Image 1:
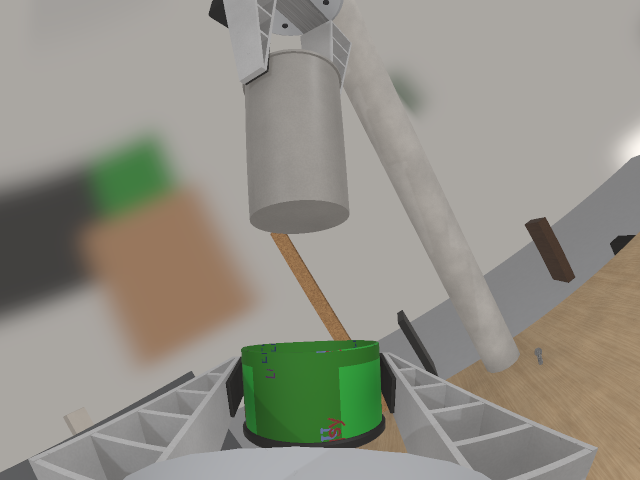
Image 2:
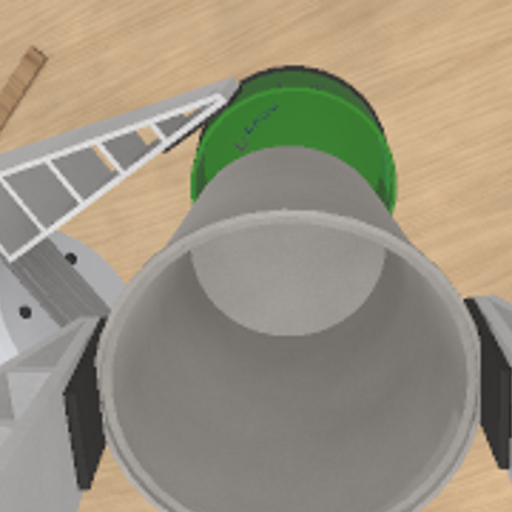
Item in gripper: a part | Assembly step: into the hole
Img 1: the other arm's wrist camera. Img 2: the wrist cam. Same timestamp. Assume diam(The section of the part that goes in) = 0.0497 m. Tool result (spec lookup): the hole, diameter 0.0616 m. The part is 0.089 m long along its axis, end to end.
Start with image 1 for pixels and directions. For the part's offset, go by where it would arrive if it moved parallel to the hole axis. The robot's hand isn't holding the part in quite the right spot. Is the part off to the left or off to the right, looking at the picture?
It's off to the left.
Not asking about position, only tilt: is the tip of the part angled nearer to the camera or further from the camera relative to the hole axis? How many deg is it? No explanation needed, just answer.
nearer, 1.4°
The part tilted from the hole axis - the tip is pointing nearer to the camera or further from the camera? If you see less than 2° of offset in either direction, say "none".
none
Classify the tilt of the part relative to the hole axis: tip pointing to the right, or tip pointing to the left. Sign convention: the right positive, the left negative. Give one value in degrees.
1.8
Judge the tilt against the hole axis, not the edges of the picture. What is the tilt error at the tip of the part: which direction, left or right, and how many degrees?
Right, 1.8°
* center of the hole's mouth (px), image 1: [310, 345]
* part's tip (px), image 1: [299, 219]
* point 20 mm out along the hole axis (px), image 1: [308, 303]
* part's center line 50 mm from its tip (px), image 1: [294, 135]
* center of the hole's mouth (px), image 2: [293, 188]
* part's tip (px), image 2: [288, 245]
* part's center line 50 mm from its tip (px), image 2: [289, 313]
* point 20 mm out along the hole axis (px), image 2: [294, 206]
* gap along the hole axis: 61.6 mm
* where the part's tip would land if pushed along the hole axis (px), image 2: [287, 183]
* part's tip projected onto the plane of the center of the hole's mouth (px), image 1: [304, 345]
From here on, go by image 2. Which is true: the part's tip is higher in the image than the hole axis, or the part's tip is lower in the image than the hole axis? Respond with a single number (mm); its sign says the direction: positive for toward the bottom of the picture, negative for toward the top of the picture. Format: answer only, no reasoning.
-1.6
